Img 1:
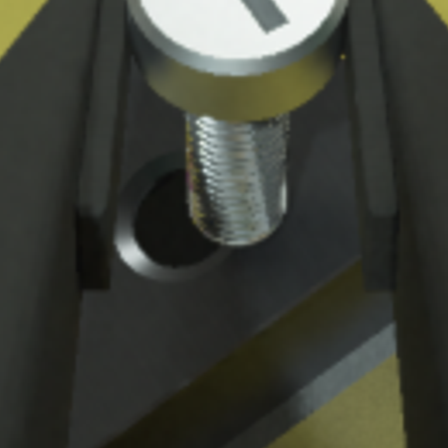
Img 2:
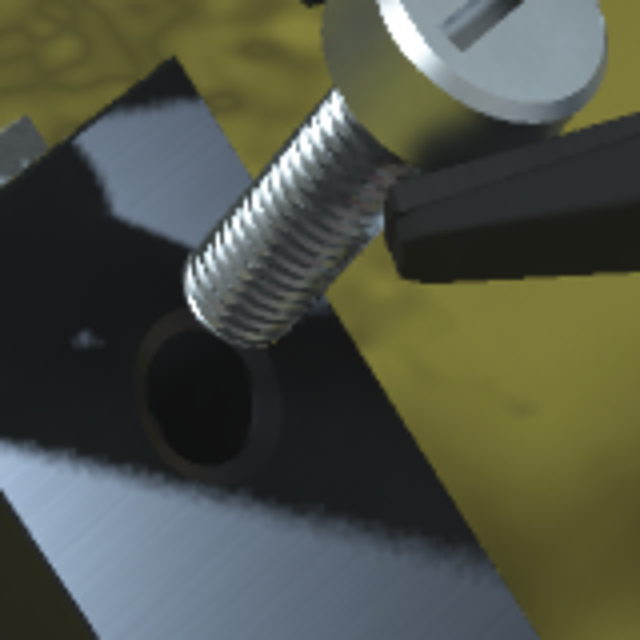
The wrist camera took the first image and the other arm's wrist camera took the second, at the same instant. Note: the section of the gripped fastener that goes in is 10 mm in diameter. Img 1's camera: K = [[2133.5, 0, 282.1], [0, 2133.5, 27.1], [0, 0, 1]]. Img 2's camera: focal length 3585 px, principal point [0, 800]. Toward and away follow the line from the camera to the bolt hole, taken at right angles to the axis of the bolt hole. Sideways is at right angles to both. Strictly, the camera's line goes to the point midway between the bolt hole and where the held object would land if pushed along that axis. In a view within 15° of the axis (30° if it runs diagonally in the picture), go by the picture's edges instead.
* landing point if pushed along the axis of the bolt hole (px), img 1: [247, 217]
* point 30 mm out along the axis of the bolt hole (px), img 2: [450, 308]
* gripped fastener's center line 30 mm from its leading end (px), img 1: [237, 41]
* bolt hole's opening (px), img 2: [208, 395]
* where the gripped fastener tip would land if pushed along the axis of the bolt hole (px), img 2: [210, 306]
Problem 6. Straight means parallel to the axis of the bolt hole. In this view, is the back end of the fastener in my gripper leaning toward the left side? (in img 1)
No
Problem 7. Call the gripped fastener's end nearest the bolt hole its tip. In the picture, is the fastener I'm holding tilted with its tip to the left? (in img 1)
Yes
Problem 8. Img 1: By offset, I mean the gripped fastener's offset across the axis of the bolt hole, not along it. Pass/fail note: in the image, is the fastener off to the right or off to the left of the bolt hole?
Off to the right
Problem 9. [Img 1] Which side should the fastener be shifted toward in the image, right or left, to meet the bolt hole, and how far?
Left, 7.2 mm
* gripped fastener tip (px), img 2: [235, 296]
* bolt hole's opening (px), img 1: [179, 214]
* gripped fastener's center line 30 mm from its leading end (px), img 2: [423, 84]
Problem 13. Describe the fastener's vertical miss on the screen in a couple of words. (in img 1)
Too far down
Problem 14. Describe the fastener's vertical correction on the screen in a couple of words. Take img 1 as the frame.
Move it up
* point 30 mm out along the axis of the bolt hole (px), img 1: [75, 91]
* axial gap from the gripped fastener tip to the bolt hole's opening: 3.5 mm
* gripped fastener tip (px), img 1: [237, 204]
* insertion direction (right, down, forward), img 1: [0.27, 0.45, 0.85]
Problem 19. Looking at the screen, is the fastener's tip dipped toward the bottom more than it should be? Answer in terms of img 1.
Yes
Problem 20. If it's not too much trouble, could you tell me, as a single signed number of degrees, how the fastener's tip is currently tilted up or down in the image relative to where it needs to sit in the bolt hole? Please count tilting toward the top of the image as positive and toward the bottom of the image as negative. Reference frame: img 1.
-5.5°
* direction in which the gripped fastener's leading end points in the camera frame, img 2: [-0.40, 0.39, 0.83]
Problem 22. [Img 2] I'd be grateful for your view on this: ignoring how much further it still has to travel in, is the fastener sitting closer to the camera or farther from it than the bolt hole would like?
farther
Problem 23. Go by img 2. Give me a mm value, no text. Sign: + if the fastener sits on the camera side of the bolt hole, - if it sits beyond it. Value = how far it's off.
-3.2
